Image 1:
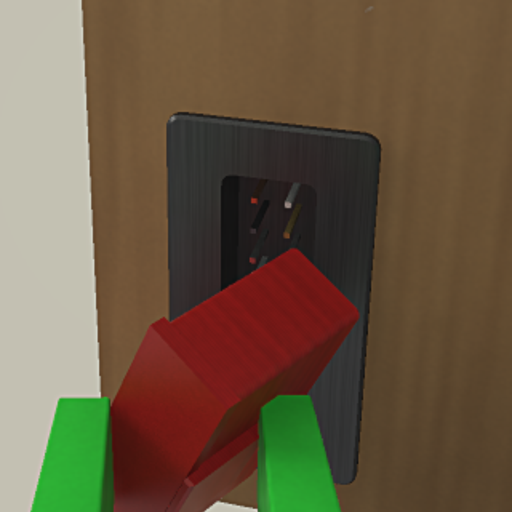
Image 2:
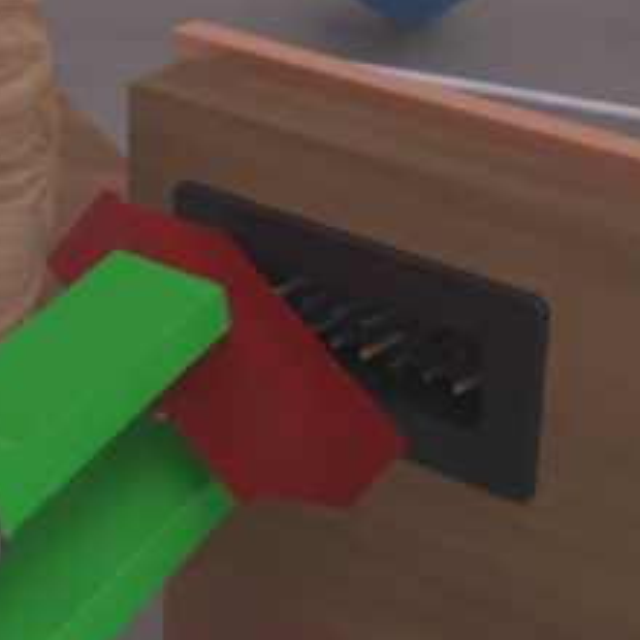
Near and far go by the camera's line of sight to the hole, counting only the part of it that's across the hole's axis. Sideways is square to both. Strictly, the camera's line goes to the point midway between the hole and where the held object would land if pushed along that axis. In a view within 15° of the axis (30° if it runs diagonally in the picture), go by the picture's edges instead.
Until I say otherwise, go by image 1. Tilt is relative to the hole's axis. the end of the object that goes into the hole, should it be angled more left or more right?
left
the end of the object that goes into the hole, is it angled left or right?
right
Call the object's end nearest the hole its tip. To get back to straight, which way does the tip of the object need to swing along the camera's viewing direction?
Away from the camera
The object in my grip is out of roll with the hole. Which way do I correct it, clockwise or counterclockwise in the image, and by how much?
Counterclockwise, by 25.5°.
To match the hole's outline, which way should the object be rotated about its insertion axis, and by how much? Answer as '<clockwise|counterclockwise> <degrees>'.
counterclockwise 25.5
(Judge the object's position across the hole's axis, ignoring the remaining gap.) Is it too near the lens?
No
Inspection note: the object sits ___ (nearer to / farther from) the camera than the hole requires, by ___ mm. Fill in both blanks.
Farther from, 2.7 mm
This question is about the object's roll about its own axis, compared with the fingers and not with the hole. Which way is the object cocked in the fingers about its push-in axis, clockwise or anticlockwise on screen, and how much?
clockwise, 25.0°
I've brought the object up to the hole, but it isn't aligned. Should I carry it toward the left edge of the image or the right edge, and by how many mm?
The left edge, 3.1 mm
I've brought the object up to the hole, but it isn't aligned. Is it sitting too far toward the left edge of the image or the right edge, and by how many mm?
The right edge, 3.1 mm
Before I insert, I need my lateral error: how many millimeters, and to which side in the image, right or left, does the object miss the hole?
3.1 mm, right
